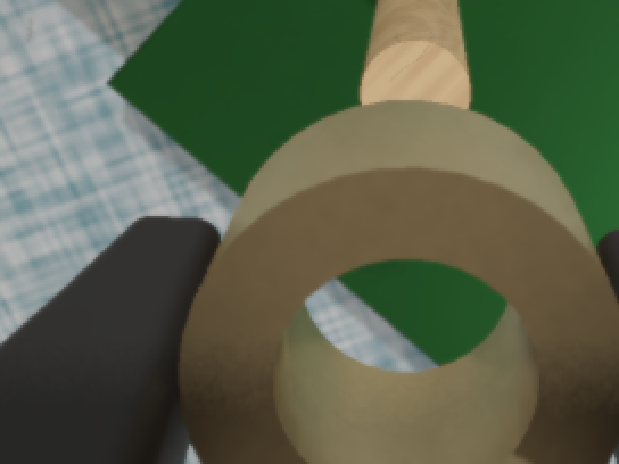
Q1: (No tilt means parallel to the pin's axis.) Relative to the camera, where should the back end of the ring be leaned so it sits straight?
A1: Away from the camera
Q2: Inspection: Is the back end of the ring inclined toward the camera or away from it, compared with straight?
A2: The back end is inclined 3.2° toward the camera.
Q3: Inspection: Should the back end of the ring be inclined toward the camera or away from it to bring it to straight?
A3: The back end should be inclined 3.2° away from the camera.
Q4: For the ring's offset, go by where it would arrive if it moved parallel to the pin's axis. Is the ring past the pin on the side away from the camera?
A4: Yes
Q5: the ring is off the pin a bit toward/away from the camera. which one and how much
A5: away, 1.0 mm
